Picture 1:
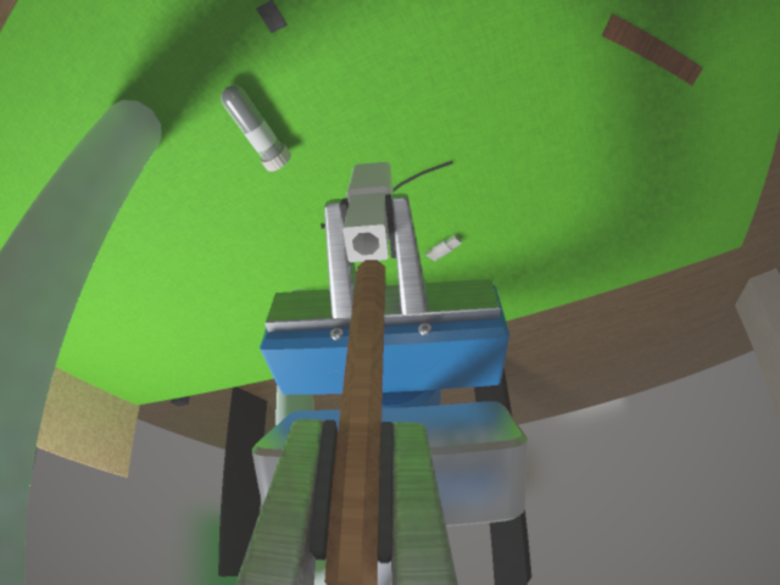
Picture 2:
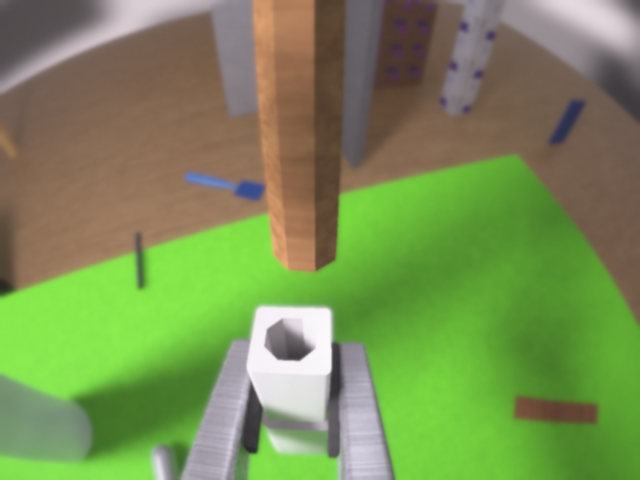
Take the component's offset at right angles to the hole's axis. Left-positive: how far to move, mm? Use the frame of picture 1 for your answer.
2 mm
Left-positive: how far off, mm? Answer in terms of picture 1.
-2 mm
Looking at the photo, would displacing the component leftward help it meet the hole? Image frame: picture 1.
Yes
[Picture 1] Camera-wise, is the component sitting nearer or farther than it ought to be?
nearer
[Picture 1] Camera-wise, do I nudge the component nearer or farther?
farther
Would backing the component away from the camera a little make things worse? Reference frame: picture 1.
No
